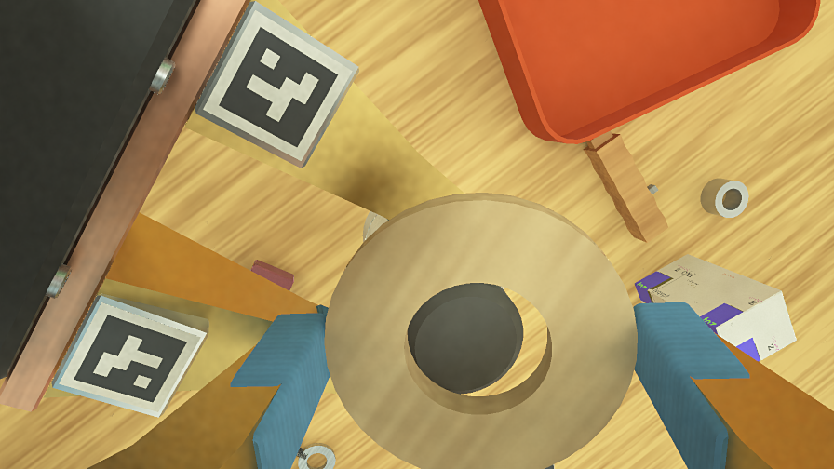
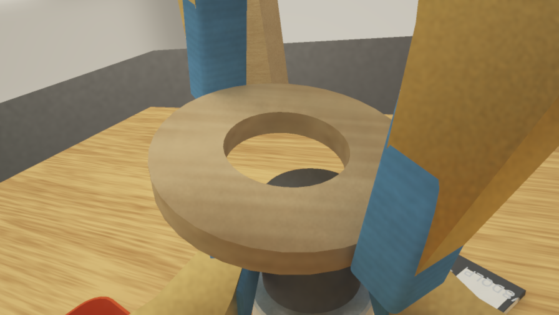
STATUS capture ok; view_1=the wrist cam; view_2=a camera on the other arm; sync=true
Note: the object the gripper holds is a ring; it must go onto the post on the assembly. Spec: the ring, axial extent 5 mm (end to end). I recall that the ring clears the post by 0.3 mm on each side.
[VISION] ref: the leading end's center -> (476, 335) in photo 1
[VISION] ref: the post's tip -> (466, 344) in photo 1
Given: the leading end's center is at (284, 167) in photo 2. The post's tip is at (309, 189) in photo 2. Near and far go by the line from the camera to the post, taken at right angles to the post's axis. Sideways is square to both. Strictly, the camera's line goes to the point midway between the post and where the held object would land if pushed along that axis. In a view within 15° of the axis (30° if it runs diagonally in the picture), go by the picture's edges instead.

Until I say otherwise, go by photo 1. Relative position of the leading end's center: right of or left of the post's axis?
Right
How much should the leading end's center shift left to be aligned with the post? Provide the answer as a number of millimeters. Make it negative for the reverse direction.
+2
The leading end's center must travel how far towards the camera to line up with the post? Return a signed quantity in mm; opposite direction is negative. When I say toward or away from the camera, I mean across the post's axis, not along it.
-5
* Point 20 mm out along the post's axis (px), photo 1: (496, 406)
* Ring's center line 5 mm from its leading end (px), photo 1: (477, 350)
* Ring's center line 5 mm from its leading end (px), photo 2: (286, 146)
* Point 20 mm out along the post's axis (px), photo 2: (306, 98)
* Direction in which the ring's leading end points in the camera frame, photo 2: [-0.06, 0.79, 0.61]
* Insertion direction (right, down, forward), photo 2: [0.06, 0.89, 0.45]
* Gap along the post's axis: 7 mm
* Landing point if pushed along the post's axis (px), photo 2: (286, 197)
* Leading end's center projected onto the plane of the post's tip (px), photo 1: (467, 318)
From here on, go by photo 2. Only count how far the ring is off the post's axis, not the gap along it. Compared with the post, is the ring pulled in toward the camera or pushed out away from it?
Pulled in
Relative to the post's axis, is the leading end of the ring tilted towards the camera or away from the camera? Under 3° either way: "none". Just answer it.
Away
